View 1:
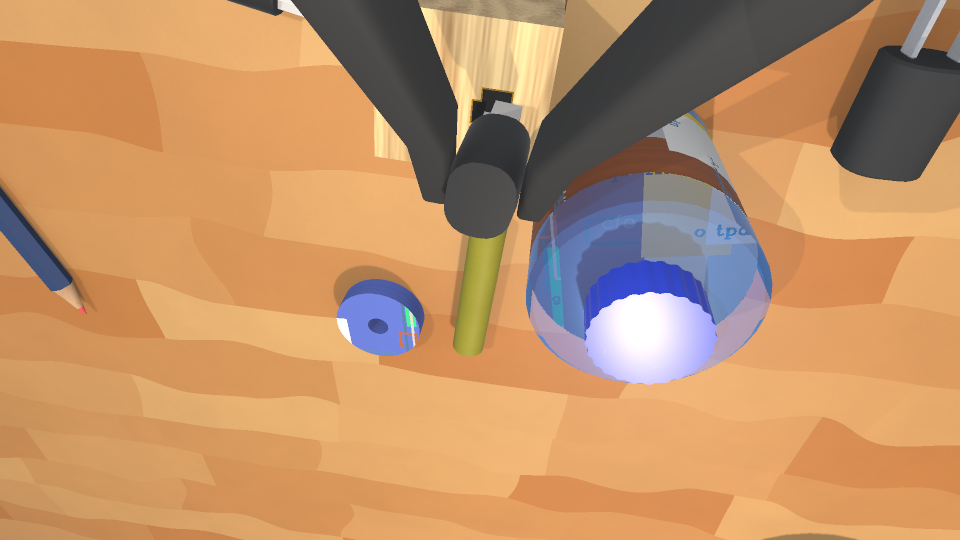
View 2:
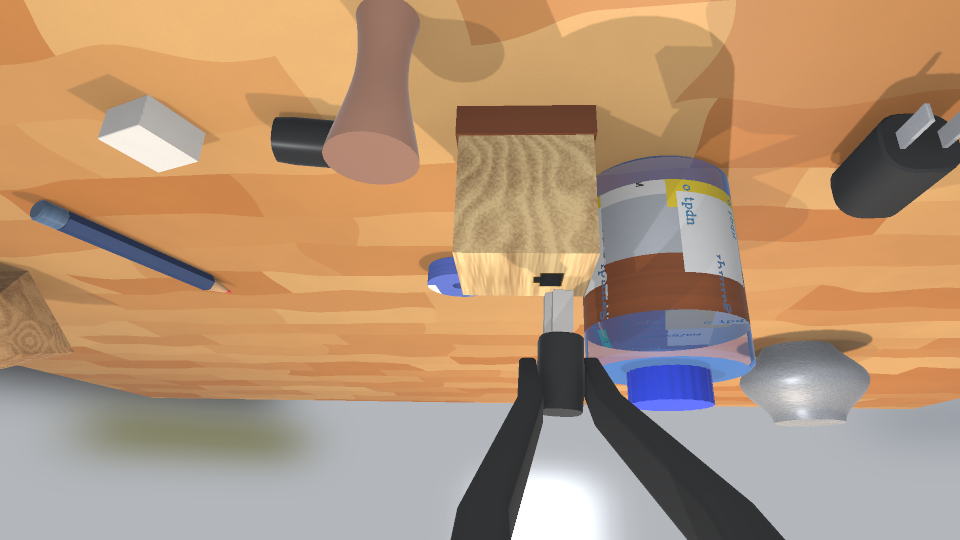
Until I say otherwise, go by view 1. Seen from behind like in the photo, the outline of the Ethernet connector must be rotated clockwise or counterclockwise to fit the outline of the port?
counterclockwise

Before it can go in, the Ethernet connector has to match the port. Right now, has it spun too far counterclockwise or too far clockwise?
clockwise

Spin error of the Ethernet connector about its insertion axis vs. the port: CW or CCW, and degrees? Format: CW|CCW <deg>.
CW 3

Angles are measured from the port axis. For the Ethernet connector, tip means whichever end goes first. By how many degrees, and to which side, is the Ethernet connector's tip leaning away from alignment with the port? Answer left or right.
2 degrees, right

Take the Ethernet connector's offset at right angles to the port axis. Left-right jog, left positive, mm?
3.1 mm
